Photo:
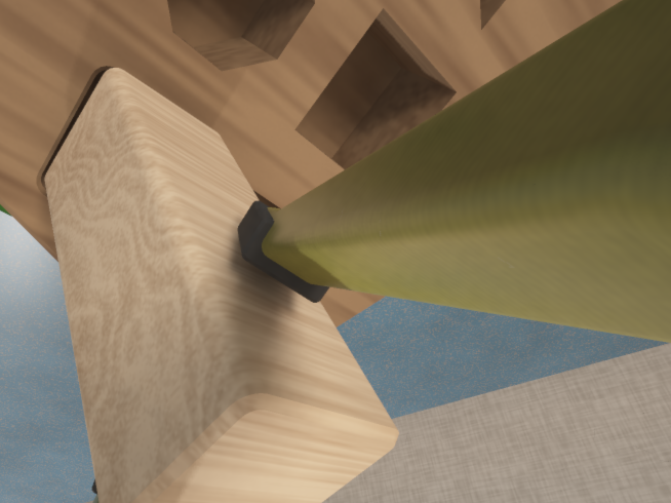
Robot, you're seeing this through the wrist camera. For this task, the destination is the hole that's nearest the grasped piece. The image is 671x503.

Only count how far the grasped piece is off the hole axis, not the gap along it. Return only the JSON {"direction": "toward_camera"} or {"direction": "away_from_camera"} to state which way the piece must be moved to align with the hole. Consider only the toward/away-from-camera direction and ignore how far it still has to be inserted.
{"direction": "away_from_camera"}
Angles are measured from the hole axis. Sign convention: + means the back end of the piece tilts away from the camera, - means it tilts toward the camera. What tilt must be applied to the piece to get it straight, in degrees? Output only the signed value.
-10
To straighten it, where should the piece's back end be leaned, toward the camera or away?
It should be leaned toward the camera.
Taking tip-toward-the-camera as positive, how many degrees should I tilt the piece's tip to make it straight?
-10 degrees
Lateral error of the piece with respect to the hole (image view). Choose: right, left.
Right
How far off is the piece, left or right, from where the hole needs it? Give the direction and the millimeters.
2 mm right
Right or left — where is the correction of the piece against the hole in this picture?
Left
